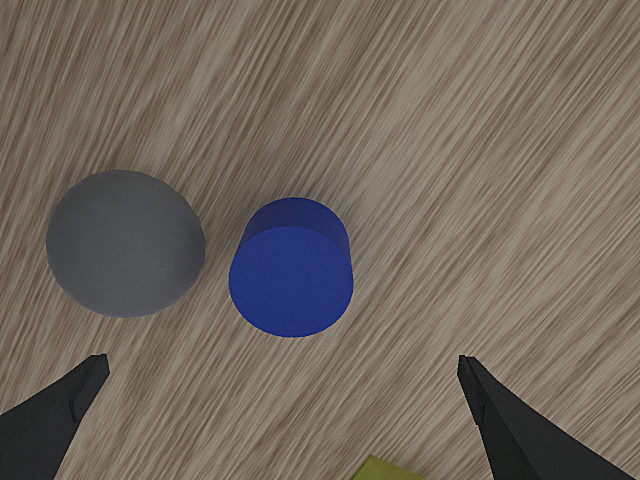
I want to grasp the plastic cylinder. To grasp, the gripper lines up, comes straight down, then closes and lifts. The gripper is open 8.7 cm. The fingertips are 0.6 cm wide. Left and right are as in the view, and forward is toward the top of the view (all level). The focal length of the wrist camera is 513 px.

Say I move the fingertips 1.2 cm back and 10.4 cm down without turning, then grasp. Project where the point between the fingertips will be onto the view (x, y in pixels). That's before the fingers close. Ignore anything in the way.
(300, 244)

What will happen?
It's held firmly, and lifts cleanly.

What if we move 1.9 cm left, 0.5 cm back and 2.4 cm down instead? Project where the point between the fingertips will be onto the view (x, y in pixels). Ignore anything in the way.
(225, 326)

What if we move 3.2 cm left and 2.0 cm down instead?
(175, 321)

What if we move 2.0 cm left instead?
(200, 363)

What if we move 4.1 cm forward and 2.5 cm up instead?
(265, 254)

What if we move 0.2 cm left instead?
(275, 363)

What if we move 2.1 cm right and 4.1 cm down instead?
(357, 287)

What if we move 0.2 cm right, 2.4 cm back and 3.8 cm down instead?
(300, 355)
